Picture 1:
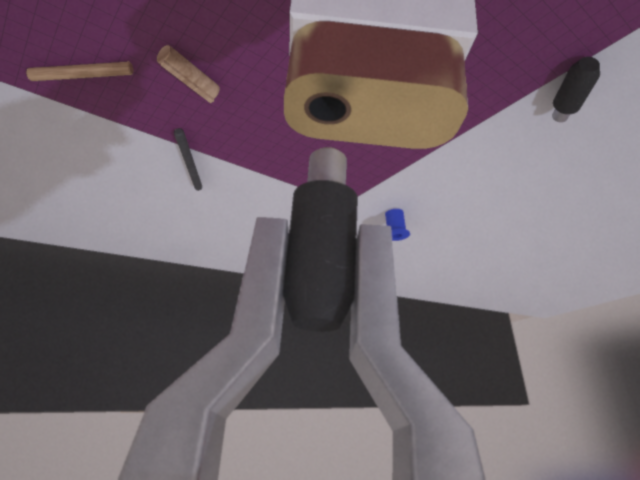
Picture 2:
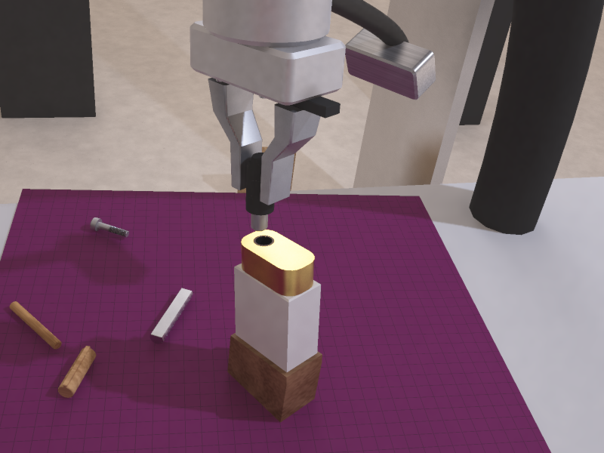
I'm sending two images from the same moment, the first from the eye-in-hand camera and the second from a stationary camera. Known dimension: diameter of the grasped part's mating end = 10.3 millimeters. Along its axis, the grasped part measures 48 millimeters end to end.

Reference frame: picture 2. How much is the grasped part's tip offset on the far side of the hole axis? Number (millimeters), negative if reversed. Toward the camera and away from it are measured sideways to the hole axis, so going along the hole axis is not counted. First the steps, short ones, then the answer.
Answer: Picture 2: tip at [259, 228], hole at [263, 240]
Picture 1: tip at [328, 155], hole at [327, 109]
Let g be the gap along the axis, d the offset away from picture 2's camera, and s the offset to the right in picture 2
s ≈ -3.0 mm
In picture 2 it looks 7.5 mm out along the axis: 0.85 g + 0.53 d = 7.5
In picture 1 it looks 12.3 mm out along the axis: 0.76 g - 0.44 d - 0.47 s = 12.3
Solving: g = 11.7 mm, d = -4.6 mm
So: -4.6

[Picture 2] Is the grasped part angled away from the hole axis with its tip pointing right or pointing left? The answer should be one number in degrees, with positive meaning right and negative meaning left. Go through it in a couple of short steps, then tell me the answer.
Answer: Tip at [259, 228]
10 mm back along its center line: [259, 214]
If it were straight, that would be at [259, 214]
The difference has a component of 0.5 px right
At about 1.64 px/mm, that's 0.5 / 1.64 = 0.3 mm
Its tail end leans asin(0.3 / 10) = 2° that way, so its tip points left
So: -2

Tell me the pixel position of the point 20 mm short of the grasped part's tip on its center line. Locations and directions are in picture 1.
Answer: [323, 217]

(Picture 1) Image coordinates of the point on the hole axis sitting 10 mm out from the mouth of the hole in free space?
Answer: [325, 138]

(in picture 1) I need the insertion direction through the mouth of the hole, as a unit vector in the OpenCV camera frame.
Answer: [0.08, -0.91, 0.41]

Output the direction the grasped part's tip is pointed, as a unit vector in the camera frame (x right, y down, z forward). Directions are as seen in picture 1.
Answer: [0.07, -0.89, 0.44]

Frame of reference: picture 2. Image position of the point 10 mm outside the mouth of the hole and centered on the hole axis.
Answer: [263, 227]

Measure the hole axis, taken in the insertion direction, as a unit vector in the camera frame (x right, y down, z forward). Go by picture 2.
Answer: [-0.03, 0.86, 0.51]

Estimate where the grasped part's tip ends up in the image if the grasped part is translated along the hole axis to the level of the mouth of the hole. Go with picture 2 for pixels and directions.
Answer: [259, 244]

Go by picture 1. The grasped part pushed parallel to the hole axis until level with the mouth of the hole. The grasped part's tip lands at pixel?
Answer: [331, 121]
